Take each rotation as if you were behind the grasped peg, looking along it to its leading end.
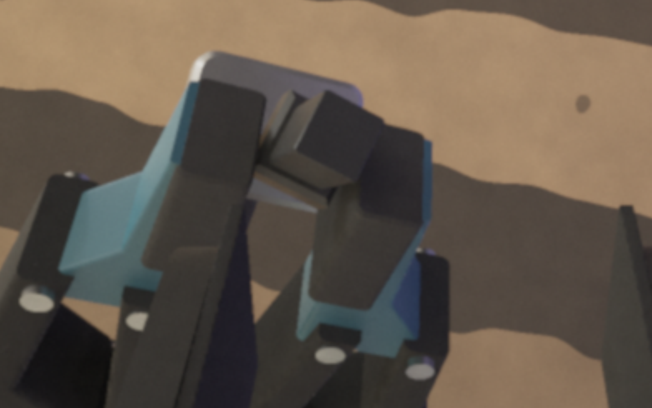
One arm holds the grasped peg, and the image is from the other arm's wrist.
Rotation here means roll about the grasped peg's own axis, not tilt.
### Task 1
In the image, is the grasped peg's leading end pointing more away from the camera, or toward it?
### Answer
Toward
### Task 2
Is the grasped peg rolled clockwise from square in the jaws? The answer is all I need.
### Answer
No
